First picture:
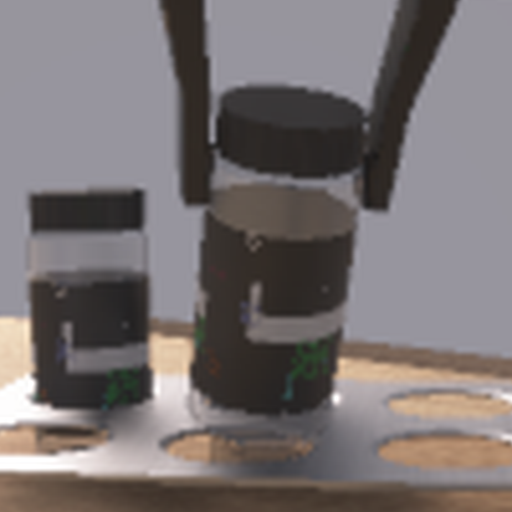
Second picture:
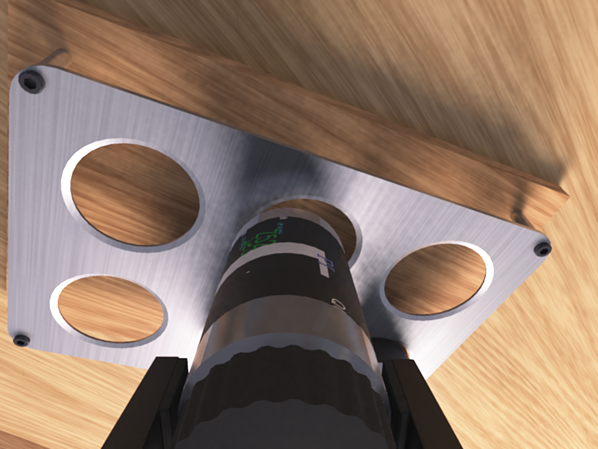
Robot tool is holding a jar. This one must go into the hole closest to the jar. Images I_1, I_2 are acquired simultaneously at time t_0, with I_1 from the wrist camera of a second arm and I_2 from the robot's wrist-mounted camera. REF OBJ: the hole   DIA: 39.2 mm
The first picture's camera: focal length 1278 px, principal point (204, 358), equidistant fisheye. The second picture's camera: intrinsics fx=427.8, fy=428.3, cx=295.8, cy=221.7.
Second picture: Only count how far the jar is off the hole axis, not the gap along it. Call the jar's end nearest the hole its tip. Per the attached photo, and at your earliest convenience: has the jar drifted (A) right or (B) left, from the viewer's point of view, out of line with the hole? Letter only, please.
B
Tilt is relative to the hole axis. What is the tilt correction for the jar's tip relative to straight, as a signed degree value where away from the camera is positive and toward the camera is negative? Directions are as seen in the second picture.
-19°
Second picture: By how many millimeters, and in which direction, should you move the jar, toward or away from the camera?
1 mm away from the camera
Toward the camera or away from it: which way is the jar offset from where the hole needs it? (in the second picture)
Toward
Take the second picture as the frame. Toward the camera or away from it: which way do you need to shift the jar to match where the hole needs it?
Away
